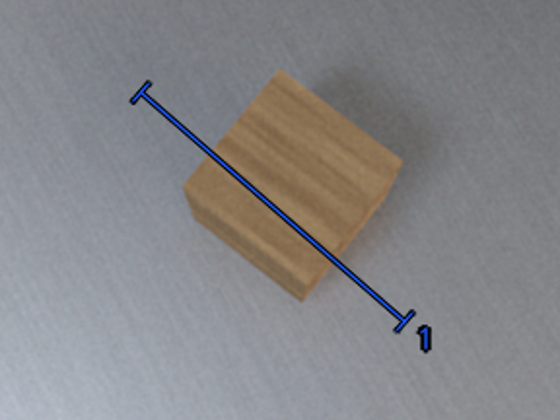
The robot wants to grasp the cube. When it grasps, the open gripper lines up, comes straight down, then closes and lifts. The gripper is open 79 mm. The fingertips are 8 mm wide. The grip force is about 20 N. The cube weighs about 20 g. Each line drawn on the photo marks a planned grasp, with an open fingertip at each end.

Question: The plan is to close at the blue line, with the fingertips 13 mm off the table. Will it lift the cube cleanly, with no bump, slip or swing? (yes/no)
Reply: yes
